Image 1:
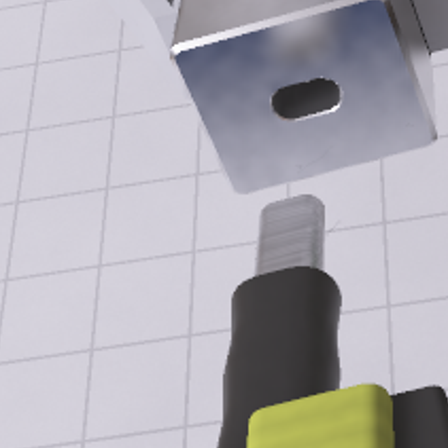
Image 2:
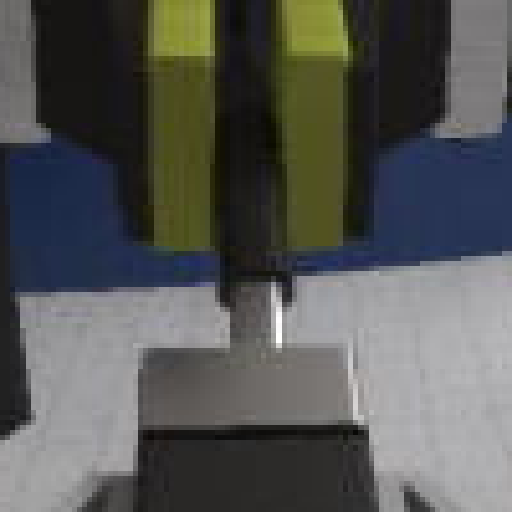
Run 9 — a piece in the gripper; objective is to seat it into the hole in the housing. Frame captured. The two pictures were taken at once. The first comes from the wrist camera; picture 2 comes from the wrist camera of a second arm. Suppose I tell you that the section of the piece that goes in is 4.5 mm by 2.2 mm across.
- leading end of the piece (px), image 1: [292, 209]
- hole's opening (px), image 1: [306, 99]
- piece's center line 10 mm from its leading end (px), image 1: [286, 307]
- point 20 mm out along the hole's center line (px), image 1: [296, 277]
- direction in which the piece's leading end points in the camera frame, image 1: [-0.06, -0.54, 0.84]
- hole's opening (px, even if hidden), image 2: [248, 412]
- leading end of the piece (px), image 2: [259, 353]
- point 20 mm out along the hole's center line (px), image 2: [241, 276]
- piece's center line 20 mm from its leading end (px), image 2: [252, 229]
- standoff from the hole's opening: 10.5 mm
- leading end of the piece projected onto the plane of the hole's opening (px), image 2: [264, 428]
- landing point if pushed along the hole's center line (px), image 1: [297, 122]
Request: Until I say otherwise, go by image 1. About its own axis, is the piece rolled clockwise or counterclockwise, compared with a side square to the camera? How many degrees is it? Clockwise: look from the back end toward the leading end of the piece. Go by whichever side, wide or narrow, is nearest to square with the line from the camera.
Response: 22 degrees counterclockwise
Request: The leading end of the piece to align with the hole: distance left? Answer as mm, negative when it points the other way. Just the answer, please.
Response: -0.5
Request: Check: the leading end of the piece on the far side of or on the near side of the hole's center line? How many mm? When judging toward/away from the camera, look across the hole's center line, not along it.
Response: 2.0 mm to the far side
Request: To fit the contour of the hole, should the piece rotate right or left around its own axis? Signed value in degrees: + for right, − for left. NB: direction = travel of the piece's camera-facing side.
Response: 0
